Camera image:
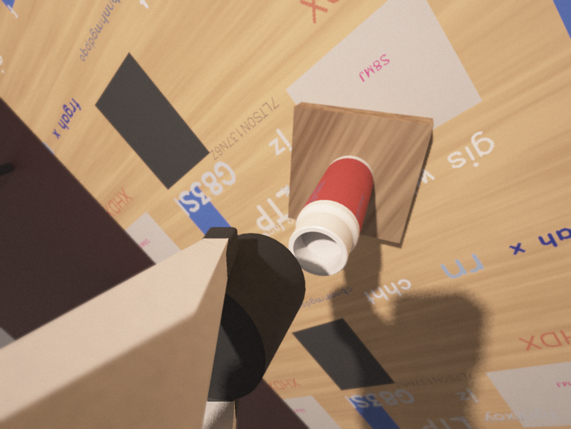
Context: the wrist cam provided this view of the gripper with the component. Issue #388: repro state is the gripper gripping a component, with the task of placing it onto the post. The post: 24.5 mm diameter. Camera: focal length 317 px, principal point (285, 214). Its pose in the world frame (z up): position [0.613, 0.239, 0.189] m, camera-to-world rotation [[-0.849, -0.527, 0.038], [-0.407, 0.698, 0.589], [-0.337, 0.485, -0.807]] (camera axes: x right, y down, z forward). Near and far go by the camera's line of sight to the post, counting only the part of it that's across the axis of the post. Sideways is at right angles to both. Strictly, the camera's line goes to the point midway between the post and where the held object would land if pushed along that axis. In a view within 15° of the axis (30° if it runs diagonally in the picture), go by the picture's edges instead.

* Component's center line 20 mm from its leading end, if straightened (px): (227, 329)
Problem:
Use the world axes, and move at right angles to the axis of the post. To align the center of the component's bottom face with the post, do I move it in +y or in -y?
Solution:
+y
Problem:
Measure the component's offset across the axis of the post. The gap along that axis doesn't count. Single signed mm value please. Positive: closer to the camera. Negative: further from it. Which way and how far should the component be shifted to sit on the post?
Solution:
-6.2
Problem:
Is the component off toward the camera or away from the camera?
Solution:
toward the camera
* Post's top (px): (316, 252)
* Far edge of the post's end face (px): (306, 271)
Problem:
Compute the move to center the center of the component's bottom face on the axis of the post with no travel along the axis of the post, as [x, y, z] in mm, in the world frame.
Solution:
[-14.2, 5.0, 0.0]
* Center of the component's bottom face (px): (258, 279)
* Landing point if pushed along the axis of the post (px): (291, 225)
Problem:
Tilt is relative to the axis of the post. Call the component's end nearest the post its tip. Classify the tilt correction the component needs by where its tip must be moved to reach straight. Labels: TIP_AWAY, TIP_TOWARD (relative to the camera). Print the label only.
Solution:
TIP_TOWARD
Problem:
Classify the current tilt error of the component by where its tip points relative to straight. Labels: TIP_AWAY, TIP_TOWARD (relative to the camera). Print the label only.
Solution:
TIP_AWAY
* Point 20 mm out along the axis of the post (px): (302, 286)
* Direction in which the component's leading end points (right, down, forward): [0.33, -0.27, 0.90]
